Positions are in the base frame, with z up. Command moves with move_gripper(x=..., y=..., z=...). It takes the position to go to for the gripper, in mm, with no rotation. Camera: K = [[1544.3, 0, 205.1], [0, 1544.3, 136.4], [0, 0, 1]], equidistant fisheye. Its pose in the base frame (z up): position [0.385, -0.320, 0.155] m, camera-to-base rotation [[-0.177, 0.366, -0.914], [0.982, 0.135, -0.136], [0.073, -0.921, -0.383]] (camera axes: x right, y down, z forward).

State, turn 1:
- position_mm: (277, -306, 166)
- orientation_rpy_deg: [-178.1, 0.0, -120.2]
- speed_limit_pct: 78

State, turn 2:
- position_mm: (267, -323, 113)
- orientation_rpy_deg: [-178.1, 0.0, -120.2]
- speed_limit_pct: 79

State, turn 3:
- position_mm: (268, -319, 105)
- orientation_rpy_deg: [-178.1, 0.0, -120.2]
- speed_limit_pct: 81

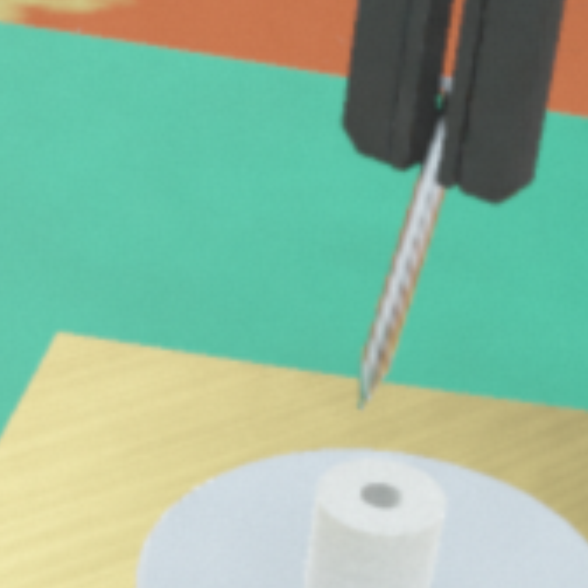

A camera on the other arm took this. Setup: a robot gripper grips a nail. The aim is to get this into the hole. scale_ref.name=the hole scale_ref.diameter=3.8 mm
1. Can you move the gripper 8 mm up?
move_gripper(x=268, y=-319, z=113)

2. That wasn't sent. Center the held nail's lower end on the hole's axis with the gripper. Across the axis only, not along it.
move_gripper(x=270, y=-316, z=105)

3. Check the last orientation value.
[-178.1, 0.0, -120.2]
